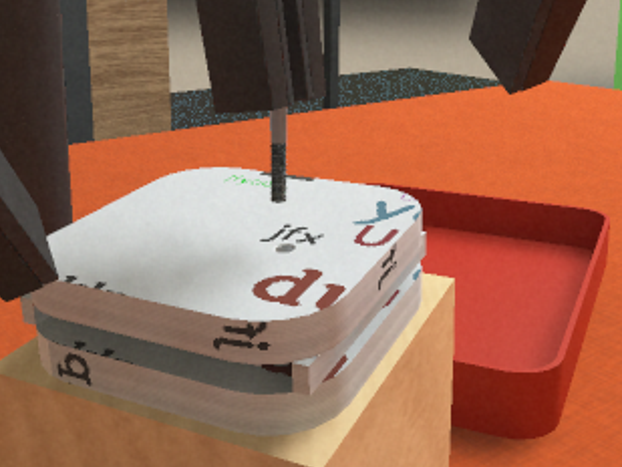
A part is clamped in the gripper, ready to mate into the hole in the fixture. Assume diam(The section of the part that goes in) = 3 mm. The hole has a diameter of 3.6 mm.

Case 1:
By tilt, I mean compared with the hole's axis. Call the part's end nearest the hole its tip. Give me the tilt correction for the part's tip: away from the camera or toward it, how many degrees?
Away from the camera, 5°
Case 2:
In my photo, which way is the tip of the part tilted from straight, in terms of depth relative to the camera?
Toward the camera
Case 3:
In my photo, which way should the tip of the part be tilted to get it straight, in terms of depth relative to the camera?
Away from the camera
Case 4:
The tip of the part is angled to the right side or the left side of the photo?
It is angled to the left side.
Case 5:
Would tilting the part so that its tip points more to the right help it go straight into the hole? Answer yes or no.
yes
